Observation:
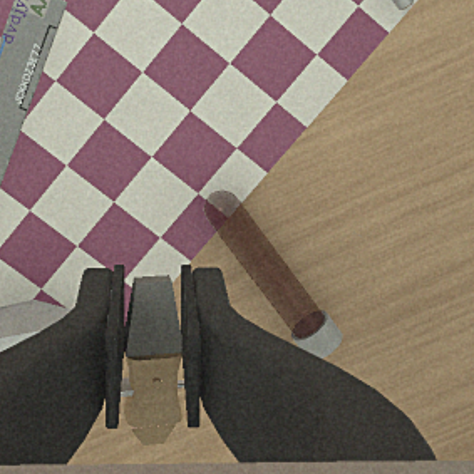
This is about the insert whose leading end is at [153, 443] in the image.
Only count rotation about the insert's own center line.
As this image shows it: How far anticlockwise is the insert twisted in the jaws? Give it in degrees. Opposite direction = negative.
10
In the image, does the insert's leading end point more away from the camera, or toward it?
Away
